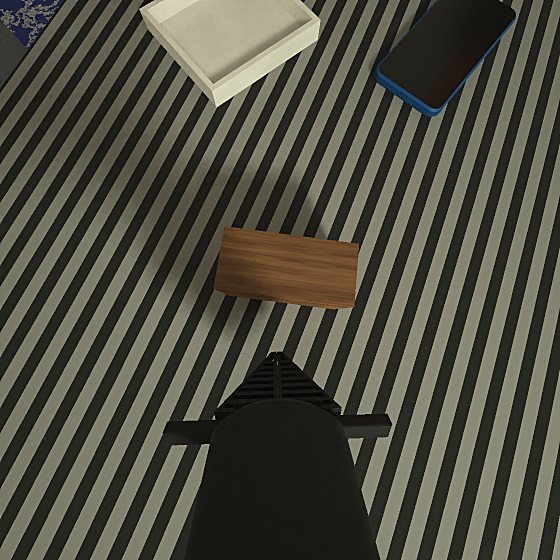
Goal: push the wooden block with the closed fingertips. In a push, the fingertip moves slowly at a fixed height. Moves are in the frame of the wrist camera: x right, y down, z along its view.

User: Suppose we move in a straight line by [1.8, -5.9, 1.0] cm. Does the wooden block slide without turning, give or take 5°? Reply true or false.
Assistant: false
